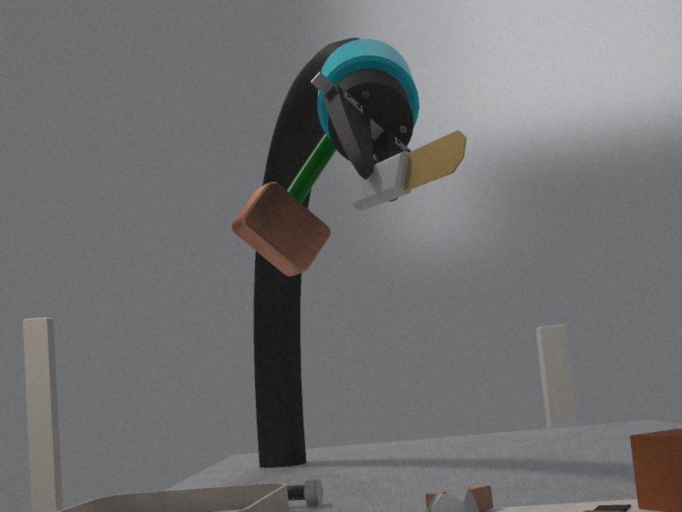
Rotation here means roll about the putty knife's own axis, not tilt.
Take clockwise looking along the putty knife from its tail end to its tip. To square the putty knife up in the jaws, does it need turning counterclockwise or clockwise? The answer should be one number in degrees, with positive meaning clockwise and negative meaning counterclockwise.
-24.7

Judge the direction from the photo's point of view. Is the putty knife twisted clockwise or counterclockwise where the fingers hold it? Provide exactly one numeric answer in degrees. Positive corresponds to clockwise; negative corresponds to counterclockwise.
-24.7

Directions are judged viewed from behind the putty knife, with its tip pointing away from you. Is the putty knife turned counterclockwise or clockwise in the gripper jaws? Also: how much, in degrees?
Clockwise, 24.7 degrees
